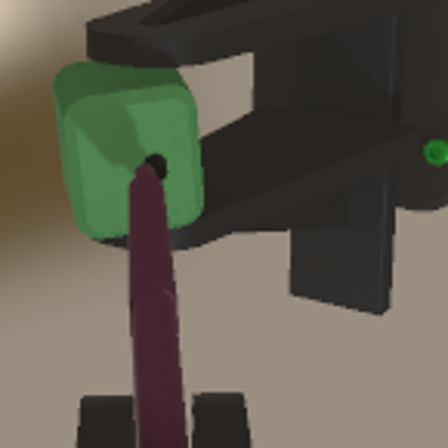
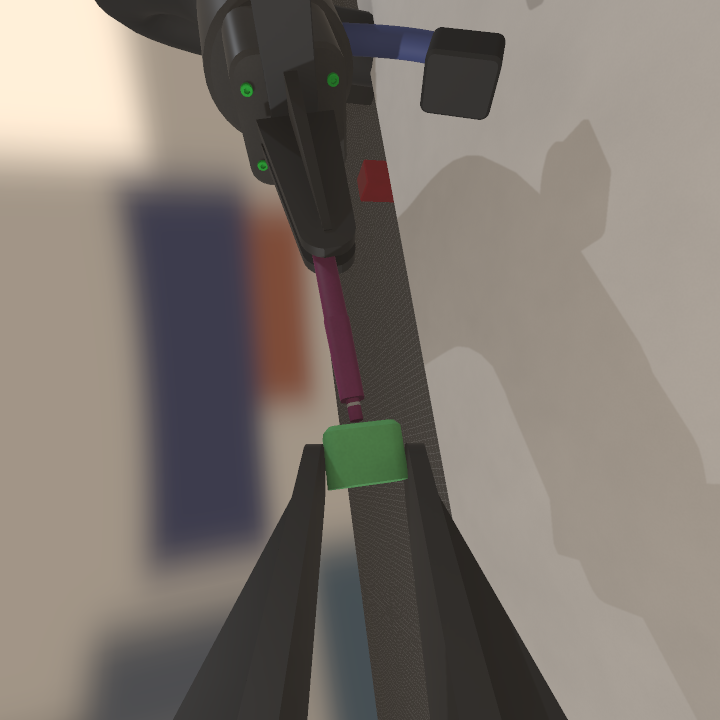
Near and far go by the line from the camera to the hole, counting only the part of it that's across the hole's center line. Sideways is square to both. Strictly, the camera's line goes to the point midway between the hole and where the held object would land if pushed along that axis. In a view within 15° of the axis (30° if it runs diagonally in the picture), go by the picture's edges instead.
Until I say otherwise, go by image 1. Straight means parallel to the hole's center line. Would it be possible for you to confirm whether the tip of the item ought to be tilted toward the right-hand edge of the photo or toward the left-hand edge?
It ought to be tilted toward the left-hand edge.

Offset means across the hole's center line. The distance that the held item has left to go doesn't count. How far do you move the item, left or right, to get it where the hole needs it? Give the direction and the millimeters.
2 mm right

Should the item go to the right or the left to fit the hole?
It should go to the right.
